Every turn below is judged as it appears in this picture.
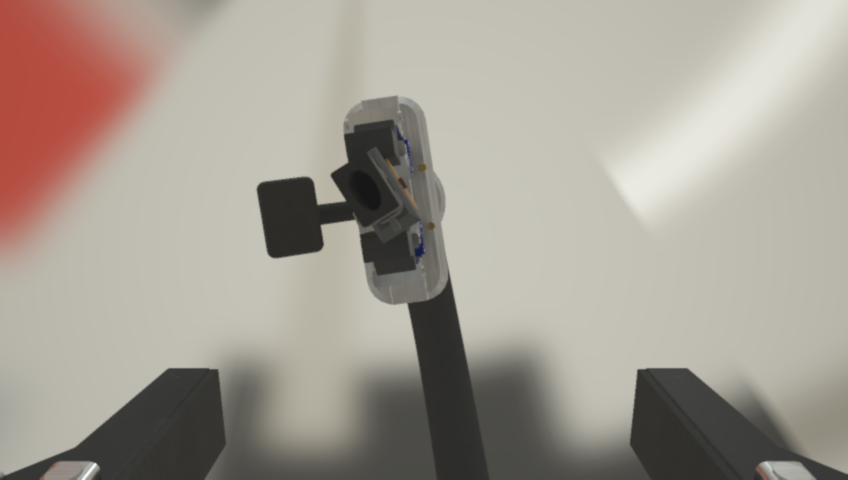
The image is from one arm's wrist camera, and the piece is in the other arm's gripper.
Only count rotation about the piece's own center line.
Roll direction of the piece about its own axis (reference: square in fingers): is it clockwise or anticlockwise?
Anticlockwise
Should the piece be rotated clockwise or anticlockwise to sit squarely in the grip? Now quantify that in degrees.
Clockwise, 24 deg
